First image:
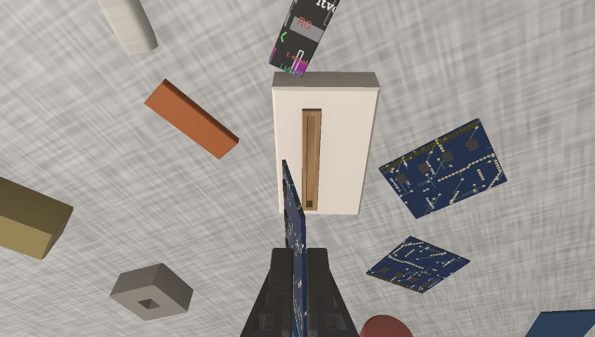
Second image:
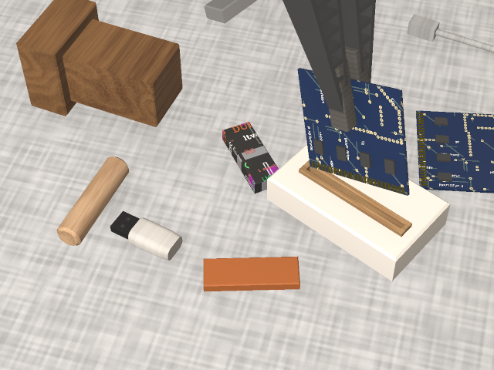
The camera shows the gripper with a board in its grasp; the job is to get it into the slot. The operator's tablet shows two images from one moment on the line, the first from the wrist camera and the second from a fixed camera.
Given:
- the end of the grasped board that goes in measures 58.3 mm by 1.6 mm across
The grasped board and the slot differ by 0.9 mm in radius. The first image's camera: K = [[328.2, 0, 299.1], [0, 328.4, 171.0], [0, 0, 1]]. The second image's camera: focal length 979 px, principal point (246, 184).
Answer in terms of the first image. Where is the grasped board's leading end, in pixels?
(286, 218)

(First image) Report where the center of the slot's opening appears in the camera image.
(310, 167)

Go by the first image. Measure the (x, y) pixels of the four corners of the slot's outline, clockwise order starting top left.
(308, 116), (315, 116), (312, 207), (306, 207)

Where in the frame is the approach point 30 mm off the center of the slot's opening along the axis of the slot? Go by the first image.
(311, 209)

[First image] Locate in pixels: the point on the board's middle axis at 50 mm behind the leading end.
(303, 291)

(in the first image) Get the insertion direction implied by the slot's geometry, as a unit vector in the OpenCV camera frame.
[0.02, -0.64, 0.77]

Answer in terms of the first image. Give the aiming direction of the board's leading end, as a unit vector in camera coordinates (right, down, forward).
[-0.15, -0.35, 0.93]

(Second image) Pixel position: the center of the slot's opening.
(354, 195)

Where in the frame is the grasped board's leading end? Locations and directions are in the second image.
(357, 180)

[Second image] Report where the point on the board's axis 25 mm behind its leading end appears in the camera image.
(353, 134)

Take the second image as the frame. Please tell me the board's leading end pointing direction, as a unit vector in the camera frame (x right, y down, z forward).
[0.14, 0.86, 0.49]

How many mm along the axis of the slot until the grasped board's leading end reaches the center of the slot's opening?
28.1 mm

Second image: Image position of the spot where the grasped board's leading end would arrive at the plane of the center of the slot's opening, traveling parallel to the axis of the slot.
(353, 216)

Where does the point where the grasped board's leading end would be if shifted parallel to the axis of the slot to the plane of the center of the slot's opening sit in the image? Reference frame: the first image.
(288, 178)

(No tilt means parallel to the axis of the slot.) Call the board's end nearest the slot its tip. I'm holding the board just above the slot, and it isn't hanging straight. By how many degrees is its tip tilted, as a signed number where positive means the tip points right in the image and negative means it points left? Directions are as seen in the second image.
11°

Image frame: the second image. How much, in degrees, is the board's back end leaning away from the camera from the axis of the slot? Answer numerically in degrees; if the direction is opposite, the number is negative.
19

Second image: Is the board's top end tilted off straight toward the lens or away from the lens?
Away from the lens, 19 degrees.

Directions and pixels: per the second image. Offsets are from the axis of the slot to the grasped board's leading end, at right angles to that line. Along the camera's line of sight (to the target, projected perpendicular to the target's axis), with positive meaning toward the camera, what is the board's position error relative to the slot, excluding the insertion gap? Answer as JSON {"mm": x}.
{"mm": 14.0}
